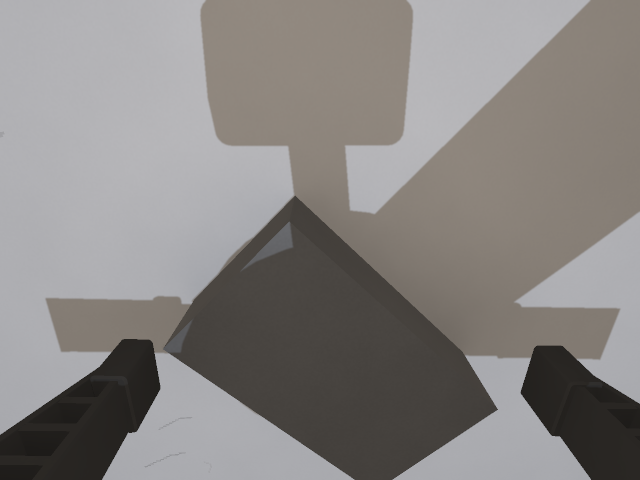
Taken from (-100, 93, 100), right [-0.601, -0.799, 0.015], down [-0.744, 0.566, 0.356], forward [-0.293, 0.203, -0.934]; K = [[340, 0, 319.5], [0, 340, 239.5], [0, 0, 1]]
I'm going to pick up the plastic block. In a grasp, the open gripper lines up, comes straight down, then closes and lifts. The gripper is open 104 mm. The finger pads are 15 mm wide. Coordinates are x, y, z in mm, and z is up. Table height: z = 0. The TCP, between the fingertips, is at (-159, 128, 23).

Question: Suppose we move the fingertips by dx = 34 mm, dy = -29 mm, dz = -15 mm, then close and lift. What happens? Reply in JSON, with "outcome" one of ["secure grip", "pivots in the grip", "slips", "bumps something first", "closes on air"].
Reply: {"outcome": "slips"}
